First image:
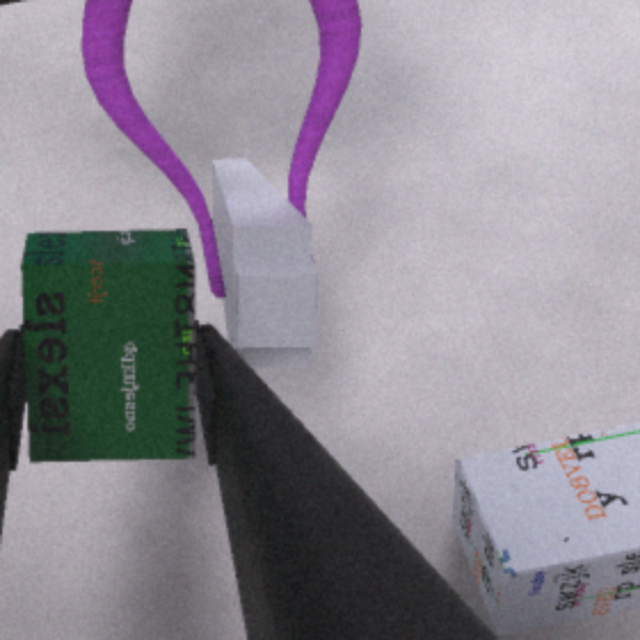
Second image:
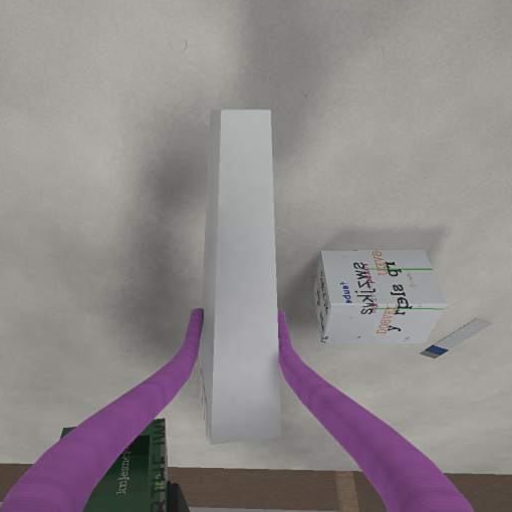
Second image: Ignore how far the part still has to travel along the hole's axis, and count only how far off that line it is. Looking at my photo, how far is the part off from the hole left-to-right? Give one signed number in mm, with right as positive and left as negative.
+32.8 mm

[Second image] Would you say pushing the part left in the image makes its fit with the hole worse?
No

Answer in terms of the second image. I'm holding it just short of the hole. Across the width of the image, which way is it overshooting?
To the right.

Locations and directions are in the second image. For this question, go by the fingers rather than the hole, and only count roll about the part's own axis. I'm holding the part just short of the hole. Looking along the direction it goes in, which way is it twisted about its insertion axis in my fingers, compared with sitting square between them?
Counterclockwise

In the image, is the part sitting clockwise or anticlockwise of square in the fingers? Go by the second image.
anticlockwise
